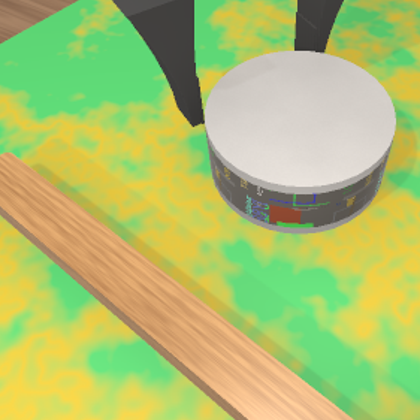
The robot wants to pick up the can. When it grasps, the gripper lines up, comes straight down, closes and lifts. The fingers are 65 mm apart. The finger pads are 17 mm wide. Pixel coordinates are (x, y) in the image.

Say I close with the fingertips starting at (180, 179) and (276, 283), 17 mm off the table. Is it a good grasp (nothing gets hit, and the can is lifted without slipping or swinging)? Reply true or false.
false
